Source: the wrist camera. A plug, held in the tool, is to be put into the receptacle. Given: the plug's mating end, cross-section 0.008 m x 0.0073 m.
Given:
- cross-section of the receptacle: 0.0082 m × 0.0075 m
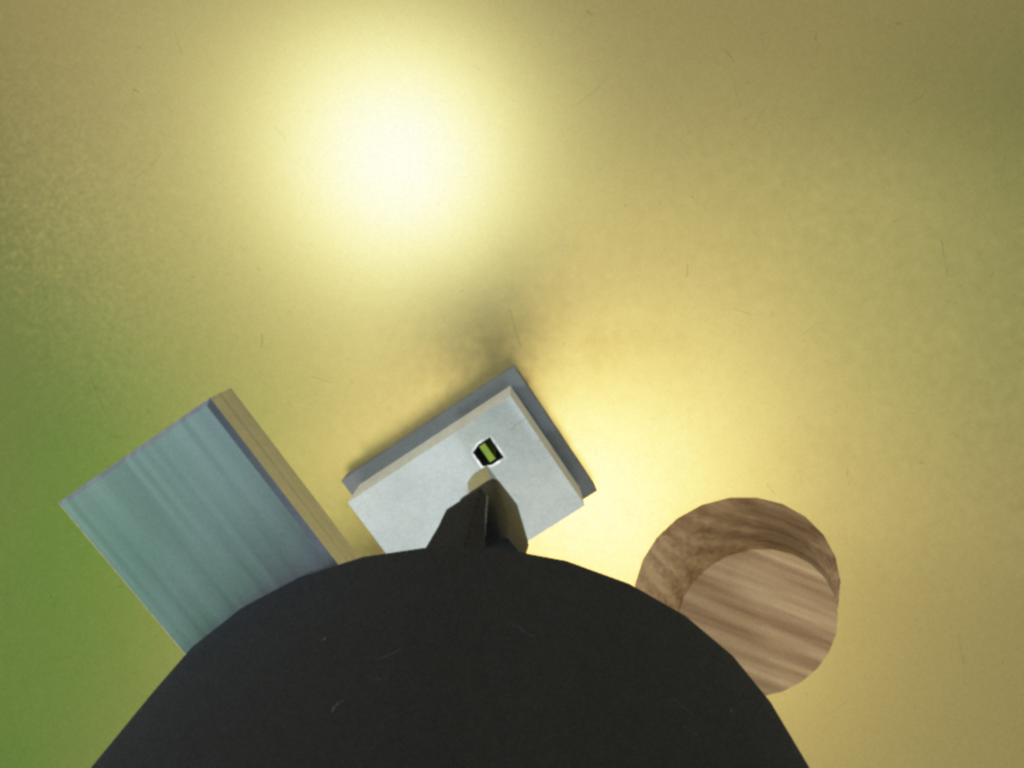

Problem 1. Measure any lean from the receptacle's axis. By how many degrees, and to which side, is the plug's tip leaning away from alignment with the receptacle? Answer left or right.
9 degrees, left

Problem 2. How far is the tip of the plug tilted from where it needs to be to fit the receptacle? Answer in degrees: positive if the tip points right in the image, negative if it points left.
-9°

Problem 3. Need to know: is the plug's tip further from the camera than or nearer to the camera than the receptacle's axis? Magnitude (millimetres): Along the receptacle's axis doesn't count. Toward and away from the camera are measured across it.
2 mm nearer

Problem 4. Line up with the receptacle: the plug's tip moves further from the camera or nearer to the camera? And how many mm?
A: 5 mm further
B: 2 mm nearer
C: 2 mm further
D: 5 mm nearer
C

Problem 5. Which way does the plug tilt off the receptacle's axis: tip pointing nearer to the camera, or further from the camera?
nearer

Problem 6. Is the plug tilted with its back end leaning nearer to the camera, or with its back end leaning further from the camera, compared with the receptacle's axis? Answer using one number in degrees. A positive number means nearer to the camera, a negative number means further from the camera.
-9
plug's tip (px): (483, 482)
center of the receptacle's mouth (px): (487, 453)
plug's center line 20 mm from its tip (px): (492, 520)
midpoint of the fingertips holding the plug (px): (487, 530)
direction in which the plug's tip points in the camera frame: [-0.14, -0.34, 0.93]
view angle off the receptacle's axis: 17°
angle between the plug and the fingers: 13°
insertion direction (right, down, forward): [-0.01, -0.18, 0.98]
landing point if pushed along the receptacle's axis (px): (487, 448)
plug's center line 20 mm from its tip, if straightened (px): (480, 508)
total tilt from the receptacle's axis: 13°
